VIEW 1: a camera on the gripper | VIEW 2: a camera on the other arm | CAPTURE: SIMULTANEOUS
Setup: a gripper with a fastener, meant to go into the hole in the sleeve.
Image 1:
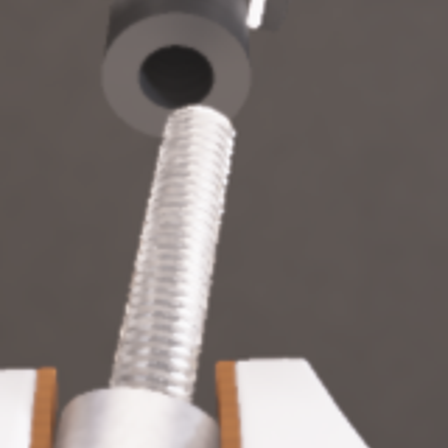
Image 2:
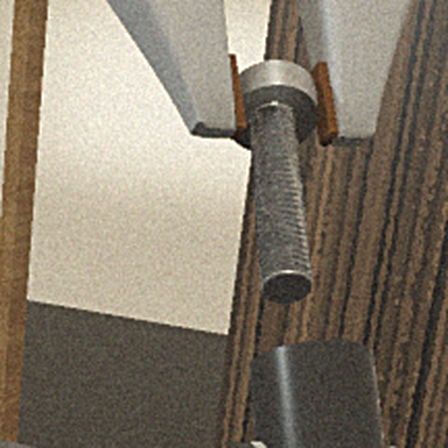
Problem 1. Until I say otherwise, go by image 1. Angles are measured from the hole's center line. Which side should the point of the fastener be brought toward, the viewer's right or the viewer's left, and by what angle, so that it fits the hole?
The viewer's left, 8°
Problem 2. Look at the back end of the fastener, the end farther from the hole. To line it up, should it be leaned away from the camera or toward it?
Toward it
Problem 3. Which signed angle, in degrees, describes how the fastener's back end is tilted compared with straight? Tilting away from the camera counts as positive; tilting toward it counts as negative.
+14°
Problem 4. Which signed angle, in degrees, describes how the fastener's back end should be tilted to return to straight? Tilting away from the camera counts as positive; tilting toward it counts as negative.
-14°
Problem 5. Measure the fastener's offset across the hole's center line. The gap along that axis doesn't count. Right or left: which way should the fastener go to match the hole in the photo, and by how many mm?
Left, 3.0 mm
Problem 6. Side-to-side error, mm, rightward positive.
3.0 mm
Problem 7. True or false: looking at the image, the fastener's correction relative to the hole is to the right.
False
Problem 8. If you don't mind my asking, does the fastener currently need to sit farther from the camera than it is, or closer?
farther
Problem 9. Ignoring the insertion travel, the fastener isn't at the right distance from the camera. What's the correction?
Move it farther from the camera.
